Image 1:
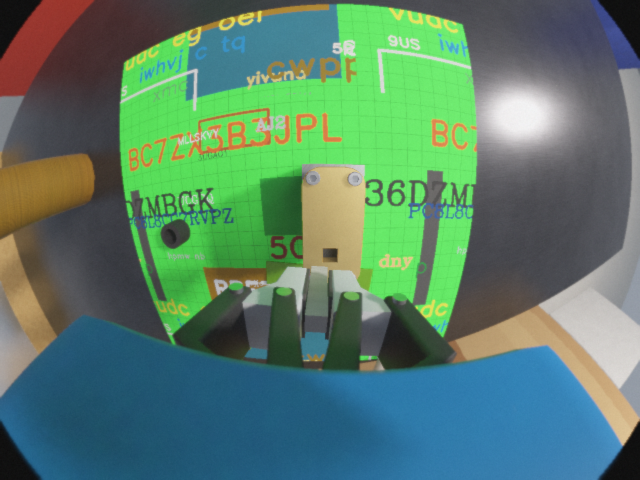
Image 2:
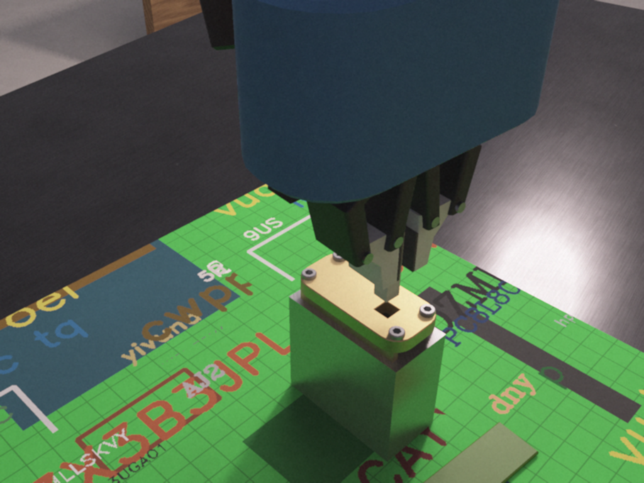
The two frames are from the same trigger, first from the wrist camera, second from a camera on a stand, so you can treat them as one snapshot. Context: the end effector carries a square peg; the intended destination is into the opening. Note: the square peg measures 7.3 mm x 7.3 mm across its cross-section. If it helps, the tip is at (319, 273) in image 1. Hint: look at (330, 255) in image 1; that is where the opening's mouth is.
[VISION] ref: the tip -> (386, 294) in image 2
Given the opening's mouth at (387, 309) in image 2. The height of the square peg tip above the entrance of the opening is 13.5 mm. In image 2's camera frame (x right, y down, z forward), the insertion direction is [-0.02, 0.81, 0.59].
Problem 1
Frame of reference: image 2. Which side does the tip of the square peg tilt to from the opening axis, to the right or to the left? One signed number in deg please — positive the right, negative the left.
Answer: 0

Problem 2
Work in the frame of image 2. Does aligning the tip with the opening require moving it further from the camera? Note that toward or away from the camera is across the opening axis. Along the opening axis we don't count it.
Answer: yes

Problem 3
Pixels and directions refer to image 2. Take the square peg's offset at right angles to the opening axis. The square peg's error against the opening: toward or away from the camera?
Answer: Toward

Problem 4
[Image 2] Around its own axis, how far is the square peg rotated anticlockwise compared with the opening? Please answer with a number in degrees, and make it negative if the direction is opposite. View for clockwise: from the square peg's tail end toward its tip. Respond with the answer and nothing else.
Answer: -3

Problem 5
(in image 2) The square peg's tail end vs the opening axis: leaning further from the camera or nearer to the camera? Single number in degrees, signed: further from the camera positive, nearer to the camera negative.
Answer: 0
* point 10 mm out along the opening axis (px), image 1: (330, 264)
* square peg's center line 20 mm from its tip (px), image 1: (317, 297)
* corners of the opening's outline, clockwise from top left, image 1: (322, 248), (337, 248), (337, 262), (322, 262)
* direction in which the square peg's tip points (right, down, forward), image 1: [0.03, -0.33, 0.94]
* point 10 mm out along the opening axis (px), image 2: (388, 291)
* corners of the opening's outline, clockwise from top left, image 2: (374, 309), (386, 300), (399, 309), (387, 318)
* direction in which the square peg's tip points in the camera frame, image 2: [-0.02, 0.81, 0.59]
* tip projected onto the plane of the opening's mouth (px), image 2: (384, 318)
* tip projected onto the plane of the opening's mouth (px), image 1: (319, 261)
